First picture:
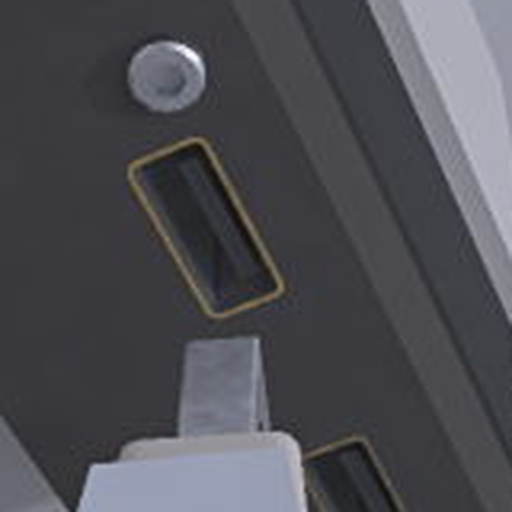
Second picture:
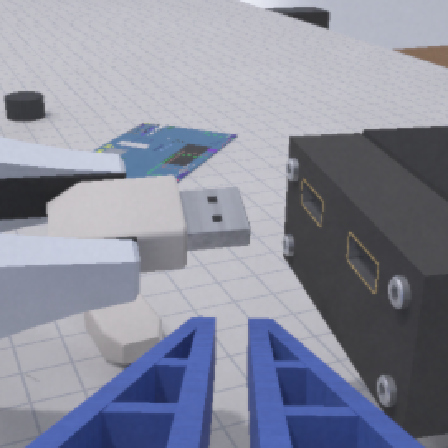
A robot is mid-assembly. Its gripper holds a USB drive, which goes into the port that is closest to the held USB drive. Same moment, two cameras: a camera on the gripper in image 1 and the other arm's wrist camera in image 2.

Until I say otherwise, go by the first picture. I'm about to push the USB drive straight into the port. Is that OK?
Not yet. Tilt the USB drive's tail end 2° right, pivoting on its leading end. Roll it 19° counterclockwise, as seen from its tail end. Move the USB drive 2 mm left and 4 mm to the near side. Then guide it straight in.
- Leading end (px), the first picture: [233, 416]
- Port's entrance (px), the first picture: [207, 230]
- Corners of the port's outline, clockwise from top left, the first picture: [129, 169], [200, 138], [281, 289], [214, 315]
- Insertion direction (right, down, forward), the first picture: [0.01, -0.74, 0.68]
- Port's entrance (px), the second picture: [311, 202]
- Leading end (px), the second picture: [243, 215]
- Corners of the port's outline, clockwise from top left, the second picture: [302, 179], [323, 202], [321, 226], [301, 202]
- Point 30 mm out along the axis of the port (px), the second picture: [161, 212]
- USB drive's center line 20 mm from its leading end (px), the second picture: [138, 224]
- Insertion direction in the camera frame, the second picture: [0.97, -0.08, 0.22]
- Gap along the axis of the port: 15 mm
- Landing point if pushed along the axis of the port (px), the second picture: [318, 210]
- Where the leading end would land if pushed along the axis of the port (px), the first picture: [234, 278]
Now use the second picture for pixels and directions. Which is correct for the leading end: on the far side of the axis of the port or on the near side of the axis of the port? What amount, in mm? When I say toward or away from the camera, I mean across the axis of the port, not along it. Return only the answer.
Near side, 4 mm
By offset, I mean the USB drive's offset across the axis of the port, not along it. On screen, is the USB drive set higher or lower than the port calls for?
lower
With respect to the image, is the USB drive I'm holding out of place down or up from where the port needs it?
down
